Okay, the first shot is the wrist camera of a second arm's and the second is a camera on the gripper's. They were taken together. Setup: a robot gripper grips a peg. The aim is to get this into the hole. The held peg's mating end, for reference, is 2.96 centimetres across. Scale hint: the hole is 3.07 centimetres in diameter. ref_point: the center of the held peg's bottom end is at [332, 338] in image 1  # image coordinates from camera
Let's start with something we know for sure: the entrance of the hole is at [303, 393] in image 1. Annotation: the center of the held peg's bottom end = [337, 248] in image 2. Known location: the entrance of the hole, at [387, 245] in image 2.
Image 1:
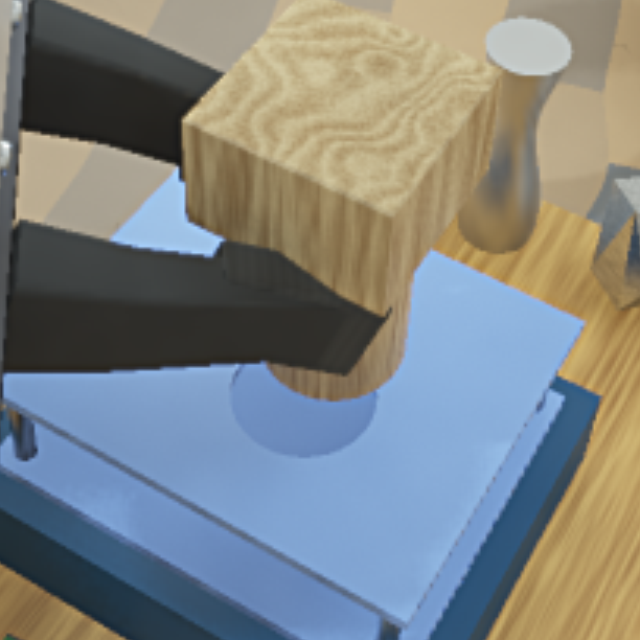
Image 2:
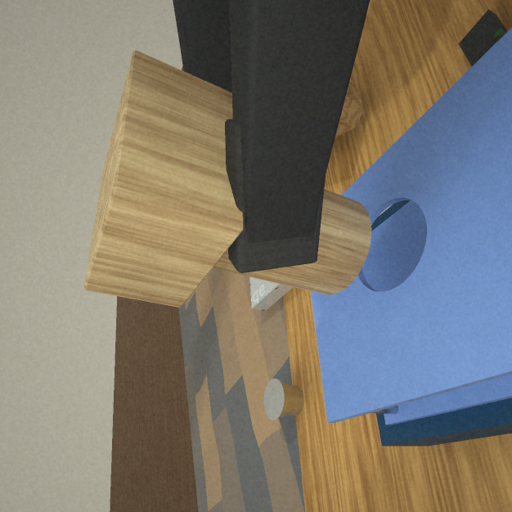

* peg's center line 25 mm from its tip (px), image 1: [337, 258]
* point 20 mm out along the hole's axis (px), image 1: [308, 334]
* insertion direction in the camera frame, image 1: [-0.08, 0.74, 0.67]
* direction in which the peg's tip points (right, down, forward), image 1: [-0.06, 0.73, 0.68]
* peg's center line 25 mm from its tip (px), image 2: [267, 227]
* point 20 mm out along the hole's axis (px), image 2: [338, 230]
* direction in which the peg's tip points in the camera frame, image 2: [0.89, 0.17, 0.43]
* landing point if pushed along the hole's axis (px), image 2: [380, 259]
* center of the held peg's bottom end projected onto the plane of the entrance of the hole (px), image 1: [328, 391]

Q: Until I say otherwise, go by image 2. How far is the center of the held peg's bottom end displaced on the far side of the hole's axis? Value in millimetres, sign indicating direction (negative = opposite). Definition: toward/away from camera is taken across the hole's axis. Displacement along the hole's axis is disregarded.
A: 0.8

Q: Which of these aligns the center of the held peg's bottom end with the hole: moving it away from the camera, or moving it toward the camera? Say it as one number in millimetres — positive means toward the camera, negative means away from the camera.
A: 0.8

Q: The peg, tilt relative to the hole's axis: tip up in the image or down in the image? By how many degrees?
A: 1 degree down

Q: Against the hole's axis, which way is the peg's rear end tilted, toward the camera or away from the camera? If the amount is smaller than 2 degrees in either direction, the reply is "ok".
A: ok
